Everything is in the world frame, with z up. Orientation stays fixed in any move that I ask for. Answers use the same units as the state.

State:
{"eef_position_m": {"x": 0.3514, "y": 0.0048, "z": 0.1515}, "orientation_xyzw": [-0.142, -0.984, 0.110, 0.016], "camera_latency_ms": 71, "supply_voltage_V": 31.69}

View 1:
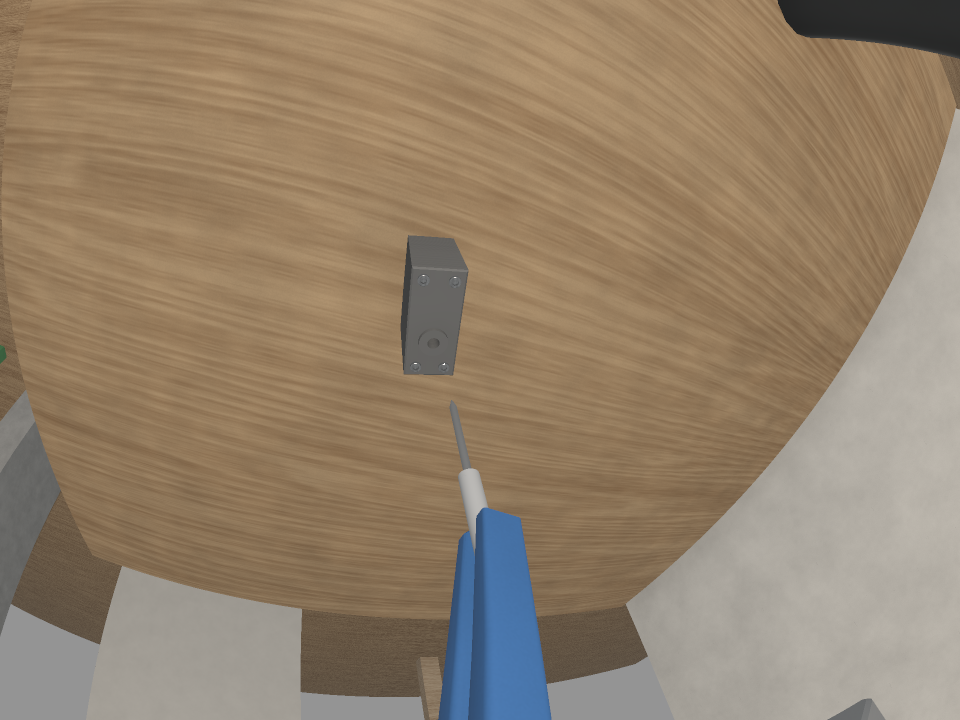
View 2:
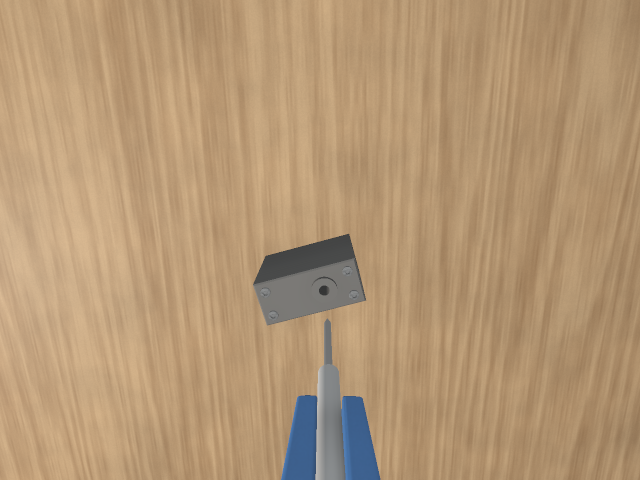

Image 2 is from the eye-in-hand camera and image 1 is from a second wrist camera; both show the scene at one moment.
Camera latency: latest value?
71 ms
